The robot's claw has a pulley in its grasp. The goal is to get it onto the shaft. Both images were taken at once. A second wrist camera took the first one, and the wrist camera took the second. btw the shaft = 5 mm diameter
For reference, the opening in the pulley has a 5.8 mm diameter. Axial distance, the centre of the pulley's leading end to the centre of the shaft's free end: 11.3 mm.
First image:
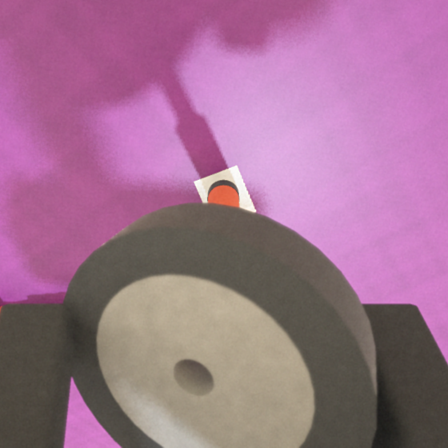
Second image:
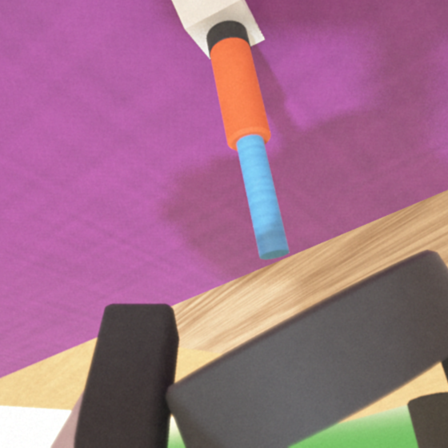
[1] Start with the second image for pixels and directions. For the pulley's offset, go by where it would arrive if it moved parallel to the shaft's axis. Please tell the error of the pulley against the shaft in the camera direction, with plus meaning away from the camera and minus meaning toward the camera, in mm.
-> -2.3 mm

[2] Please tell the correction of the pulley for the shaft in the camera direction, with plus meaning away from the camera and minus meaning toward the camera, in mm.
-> +2.3 mm

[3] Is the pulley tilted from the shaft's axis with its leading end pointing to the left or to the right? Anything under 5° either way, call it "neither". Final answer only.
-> Left

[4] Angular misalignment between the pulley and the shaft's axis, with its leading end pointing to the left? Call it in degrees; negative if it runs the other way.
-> 16

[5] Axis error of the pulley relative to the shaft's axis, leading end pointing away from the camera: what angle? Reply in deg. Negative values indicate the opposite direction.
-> -4

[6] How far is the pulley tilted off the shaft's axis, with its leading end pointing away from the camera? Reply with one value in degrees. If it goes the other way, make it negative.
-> -4

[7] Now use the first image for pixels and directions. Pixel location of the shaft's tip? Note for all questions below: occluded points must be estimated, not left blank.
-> (224, 283)

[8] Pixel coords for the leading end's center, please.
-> (216, 334)

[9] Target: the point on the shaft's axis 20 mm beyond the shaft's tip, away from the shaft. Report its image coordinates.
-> (225, 360)

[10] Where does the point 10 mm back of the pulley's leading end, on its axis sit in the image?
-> (194, 374)

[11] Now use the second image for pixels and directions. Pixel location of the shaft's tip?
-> (274, 254)

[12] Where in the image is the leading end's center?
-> (299, 320)

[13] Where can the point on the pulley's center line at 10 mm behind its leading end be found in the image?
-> (333, 385)

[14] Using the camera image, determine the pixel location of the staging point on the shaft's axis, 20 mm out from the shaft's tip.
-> (302, 383)

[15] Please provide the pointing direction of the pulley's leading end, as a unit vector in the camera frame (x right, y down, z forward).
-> [-0.45, -0.84, 0.31]

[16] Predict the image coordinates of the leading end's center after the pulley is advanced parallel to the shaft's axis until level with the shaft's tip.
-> (282, 249)

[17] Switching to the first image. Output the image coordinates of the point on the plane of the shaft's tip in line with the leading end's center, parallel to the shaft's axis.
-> (216, 294)

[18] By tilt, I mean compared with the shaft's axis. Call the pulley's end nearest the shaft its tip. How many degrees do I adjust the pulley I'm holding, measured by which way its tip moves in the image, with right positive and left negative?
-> -16°

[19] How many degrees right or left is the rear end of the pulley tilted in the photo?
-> 16° left.
